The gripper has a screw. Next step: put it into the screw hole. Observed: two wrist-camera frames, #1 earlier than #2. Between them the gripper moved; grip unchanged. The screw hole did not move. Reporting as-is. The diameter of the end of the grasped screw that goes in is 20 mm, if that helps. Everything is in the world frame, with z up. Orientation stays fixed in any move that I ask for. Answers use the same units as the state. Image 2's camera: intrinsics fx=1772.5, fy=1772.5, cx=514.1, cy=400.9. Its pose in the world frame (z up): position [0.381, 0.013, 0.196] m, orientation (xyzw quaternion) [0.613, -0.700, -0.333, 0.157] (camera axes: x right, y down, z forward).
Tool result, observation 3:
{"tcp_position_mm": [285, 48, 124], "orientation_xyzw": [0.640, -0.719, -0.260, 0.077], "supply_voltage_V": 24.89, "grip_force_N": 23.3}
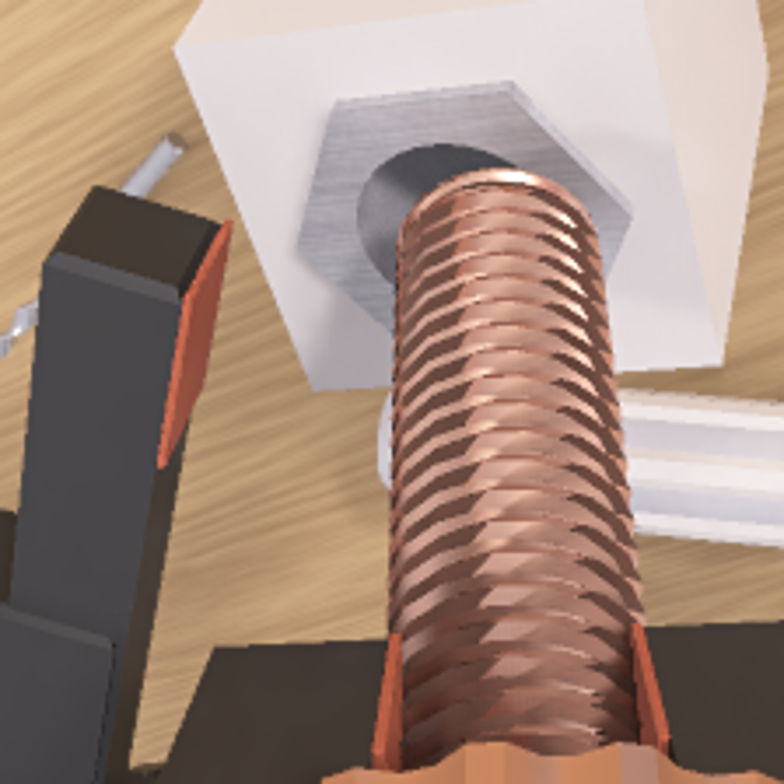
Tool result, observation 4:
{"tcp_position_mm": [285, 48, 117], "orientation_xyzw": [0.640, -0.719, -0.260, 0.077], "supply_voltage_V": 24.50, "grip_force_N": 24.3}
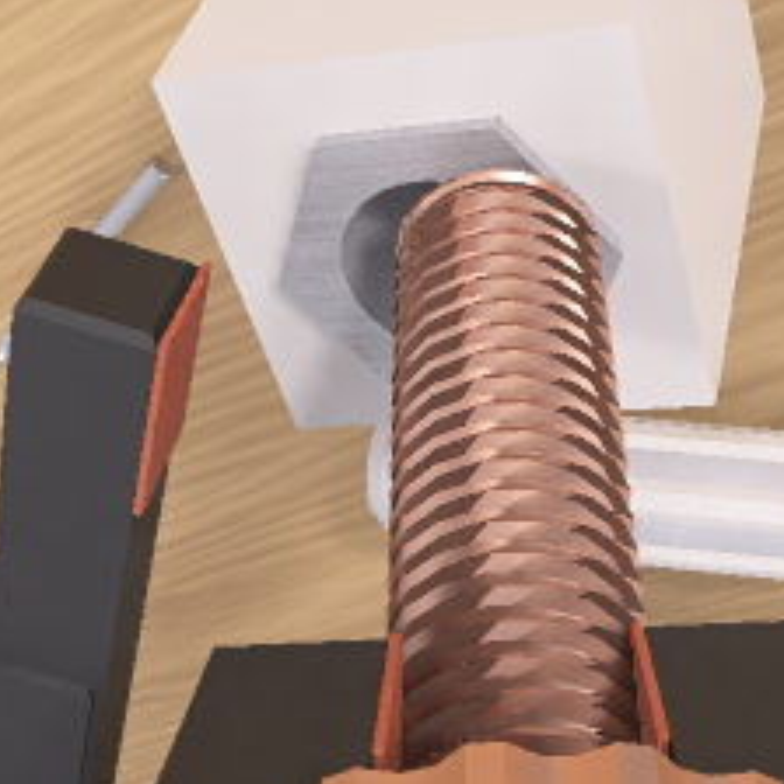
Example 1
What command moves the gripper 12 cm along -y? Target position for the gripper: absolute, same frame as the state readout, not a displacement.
[285, -72, 117]

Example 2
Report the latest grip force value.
24.3 N

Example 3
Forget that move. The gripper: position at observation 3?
[285, 48, 124]
